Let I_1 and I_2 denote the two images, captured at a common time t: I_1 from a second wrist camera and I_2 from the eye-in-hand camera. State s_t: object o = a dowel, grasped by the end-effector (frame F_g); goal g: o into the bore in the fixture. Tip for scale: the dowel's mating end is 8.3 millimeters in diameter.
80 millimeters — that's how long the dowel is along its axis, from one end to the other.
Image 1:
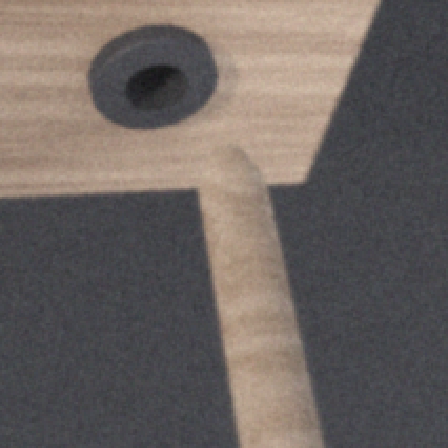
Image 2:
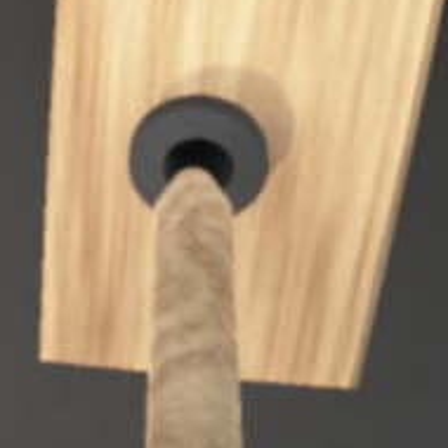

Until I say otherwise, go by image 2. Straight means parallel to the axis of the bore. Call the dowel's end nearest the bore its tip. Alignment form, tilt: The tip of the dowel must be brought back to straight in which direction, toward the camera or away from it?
The tip must be brought back 5° away from the camera.

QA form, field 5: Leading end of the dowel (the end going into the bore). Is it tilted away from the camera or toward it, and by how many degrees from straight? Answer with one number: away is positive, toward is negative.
-5°

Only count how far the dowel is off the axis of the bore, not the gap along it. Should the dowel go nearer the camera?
No

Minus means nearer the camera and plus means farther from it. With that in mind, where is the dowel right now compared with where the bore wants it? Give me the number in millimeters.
-6.3 mm
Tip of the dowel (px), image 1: (226, 154)
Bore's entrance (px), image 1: (156, 88)
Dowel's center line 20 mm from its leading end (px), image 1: (251, 287)
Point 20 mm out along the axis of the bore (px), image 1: (189, 204)
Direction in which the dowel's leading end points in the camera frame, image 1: [-0.22, -0.77, 0.60]
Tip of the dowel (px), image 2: (193, 184)
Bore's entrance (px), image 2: (198, 168)
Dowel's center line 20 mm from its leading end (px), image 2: (193, 312)
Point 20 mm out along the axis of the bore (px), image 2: (194, 268)
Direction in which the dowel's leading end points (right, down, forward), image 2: [-0.03, -0.56, 0.83]
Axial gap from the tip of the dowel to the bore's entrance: 13.0 mm
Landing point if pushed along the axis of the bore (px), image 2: (195, 123)
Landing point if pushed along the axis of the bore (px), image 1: (202, 83)

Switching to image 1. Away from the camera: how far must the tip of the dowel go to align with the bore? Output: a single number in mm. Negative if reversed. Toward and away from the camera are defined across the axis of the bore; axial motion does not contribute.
-1.6

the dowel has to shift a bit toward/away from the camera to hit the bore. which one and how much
toward, 1.6 mm

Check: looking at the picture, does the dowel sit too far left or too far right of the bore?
Too far right

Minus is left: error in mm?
6.1 mm

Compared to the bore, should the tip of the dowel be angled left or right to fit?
Left.

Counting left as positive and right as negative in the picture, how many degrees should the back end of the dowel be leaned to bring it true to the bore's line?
-6°
